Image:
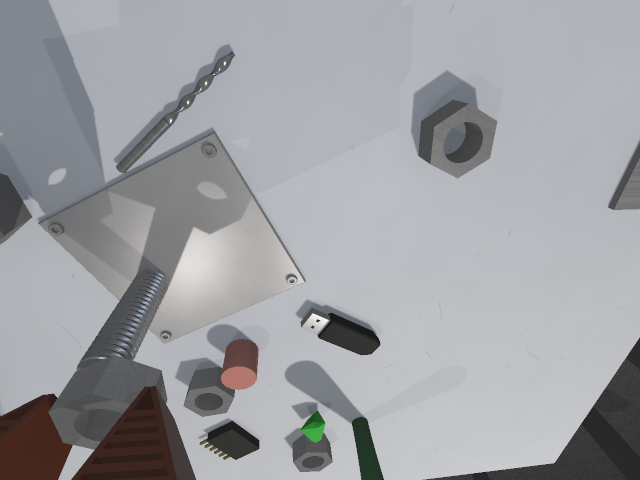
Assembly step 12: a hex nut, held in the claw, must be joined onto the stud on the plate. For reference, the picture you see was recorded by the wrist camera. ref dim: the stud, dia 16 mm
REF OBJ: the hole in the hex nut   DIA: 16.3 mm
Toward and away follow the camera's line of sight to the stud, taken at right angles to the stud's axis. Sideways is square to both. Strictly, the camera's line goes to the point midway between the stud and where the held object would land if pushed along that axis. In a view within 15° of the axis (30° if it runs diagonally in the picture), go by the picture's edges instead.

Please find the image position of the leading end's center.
[124, 385]
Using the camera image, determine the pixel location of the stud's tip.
[100, 373]
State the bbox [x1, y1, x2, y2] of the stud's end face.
[77, 358, 123, 386]
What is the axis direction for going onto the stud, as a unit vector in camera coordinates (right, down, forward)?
[-0.11, -0.49, 0.87]
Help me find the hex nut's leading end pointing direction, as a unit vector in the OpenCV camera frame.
[-0.10, -0.49, 0.87]
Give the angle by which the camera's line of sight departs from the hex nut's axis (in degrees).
56°
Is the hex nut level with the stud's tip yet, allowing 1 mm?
No
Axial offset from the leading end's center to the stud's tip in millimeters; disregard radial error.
7 mm
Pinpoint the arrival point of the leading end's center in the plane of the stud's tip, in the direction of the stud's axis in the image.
[132, 368]
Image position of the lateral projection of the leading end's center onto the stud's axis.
[90, 390]
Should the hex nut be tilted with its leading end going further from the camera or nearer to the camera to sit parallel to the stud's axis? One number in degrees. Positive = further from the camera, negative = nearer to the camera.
0
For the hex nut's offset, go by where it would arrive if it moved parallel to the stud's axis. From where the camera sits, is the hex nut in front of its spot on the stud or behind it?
in front
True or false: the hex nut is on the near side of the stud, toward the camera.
True
